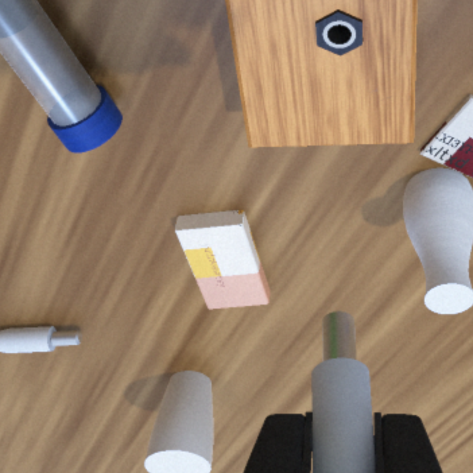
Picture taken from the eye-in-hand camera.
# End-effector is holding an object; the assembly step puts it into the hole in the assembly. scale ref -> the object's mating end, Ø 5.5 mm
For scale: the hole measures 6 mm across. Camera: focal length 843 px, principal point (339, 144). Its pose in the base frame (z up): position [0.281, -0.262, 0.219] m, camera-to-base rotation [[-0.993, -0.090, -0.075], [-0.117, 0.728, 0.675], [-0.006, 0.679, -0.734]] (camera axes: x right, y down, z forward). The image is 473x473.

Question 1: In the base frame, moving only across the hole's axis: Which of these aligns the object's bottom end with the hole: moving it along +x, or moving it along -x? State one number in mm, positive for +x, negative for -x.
0
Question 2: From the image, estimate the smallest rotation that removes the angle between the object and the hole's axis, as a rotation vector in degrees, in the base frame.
[0, 2, 0]
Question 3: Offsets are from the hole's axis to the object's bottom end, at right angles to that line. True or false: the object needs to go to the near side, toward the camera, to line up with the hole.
False
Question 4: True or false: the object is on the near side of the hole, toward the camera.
True
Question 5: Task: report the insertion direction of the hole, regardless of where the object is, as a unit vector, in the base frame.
[0.00, 0.00, -1.00]
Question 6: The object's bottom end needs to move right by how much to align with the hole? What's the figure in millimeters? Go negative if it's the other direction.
0
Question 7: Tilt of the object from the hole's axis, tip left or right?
Left
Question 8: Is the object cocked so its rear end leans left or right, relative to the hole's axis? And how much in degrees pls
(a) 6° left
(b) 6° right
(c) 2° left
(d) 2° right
d
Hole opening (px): (339, 34)
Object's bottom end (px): (338, 317)
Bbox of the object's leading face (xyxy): [326, 310, 349, 324]
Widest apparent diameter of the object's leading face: 23 px
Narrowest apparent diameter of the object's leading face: 13 px
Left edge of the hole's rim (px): (327, 34)
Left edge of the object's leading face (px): (326, 317)
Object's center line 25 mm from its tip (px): (343, 457)
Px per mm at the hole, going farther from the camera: 3.4
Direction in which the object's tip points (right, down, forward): [-0.03, -0.68, 0.74]
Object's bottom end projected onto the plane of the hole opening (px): (340, 32)
